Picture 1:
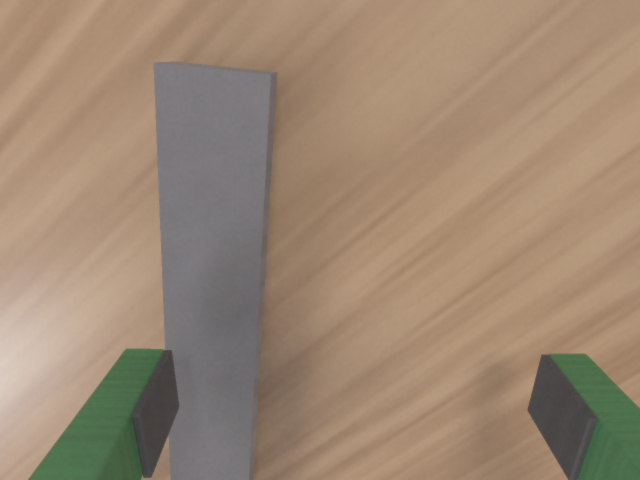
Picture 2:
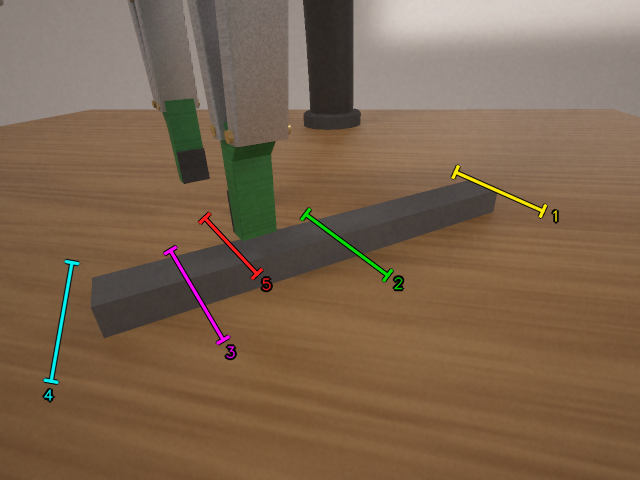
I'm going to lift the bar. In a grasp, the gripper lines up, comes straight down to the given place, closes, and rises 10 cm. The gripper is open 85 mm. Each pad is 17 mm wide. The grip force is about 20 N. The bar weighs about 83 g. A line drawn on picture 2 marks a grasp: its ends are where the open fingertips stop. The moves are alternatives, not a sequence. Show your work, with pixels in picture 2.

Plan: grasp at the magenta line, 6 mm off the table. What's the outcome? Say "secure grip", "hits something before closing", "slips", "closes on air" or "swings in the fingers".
Open fingertips: (170, 250) and (223, 339)
Way in: clear.
The fingers overlap it by 10 mm from their tips.
Width at the pads: 24 mm
Once gripped, the pads press on it head-on.
Weight: about 83 g
Center of mass: (336, 237), 81 mm horizontally from the middle of where it's gripped
The pads can hold that.
Answer: secure grip

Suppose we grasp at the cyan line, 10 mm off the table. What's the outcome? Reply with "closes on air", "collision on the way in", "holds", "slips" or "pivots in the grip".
Open fingertips: (72, 262) and (51, 381)
Way in: clear.
Between the pads: nothing. They close 4 mm to the side of it.
Answer: closes on air

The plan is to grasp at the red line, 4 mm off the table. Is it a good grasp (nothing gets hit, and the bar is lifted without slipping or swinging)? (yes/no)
Open fingertips: (204, 218) and (256, 273)
Way in: a finger hits the bar at (269, 248).
Answer: no
